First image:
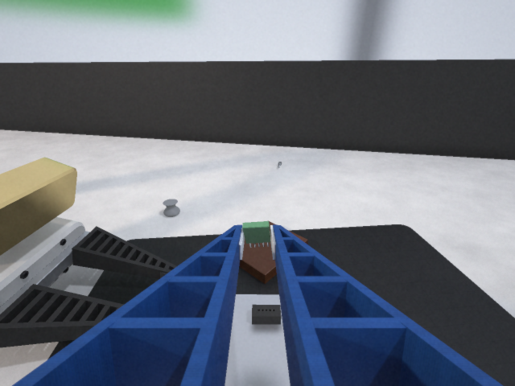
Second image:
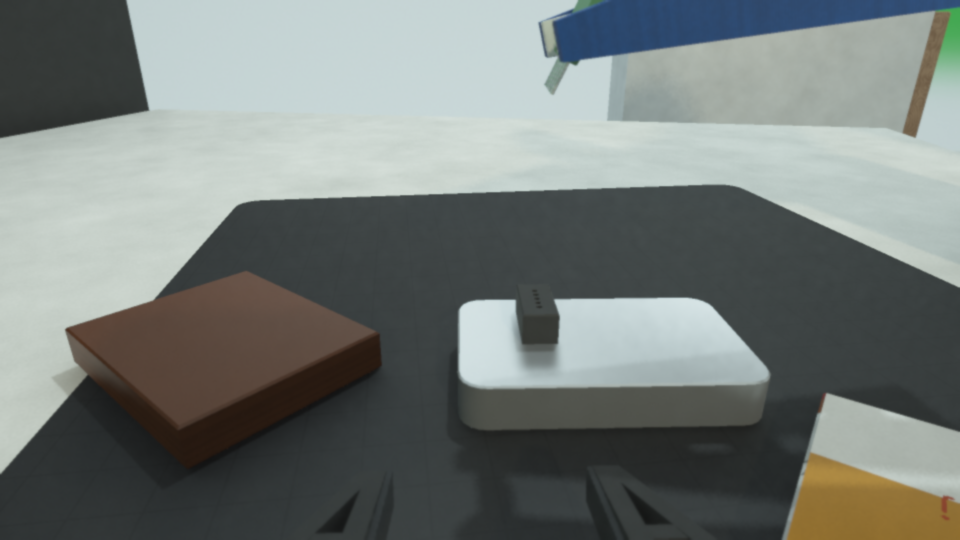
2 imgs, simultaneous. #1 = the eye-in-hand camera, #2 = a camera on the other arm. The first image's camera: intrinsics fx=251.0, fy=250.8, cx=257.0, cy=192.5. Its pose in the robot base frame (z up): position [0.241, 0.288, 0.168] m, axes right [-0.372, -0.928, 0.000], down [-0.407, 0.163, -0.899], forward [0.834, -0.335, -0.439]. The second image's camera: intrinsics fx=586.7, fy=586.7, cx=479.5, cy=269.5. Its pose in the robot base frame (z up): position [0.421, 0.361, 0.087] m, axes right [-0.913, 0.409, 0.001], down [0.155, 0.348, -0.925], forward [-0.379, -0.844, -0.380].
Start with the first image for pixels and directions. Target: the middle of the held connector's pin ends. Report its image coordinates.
(259, 246)

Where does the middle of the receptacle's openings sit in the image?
(266, 310)

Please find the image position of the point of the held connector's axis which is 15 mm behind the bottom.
(257, 233)

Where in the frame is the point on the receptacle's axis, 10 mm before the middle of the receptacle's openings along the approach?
(266, 299)

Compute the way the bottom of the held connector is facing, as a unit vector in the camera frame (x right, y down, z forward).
[0.09, 0.63, 0.77]

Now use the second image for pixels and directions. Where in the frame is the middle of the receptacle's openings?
(536, 298)

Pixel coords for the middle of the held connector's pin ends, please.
(548, 89)

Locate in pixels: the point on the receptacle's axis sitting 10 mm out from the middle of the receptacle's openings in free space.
(538, 263)

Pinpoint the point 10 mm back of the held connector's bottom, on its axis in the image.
(570, 46)

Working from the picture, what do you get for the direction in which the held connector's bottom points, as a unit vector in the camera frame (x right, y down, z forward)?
[-0.42, 0.81, 0.41]

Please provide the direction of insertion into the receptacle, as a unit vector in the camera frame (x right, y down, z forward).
[0.00, 0.92, 0.38]

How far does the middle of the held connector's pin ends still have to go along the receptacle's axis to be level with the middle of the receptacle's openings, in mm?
54 mm

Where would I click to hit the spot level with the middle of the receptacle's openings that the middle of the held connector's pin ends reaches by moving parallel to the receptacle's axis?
(539, 306)

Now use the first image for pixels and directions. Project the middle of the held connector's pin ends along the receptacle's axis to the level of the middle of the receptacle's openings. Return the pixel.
(259, 309)

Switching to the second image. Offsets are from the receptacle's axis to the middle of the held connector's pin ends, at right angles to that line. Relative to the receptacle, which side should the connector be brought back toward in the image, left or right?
Left

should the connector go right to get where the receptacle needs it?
no

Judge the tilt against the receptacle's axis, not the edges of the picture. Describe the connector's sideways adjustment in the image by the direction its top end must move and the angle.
Left, 25.3°

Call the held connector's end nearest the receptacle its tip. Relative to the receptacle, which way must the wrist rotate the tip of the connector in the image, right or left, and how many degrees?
Right, 25.3 degrees

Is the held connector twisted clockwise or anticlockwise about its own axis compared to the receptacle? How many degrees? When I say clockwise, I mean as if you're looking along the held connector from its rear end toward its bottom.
anticlockwise, 0.6 degrees

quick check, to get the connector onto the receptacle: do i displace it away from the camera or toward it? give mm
away from the camera, 5 mm

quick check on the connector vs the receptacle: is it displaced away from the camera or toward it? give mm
toward the camera, 5 mm
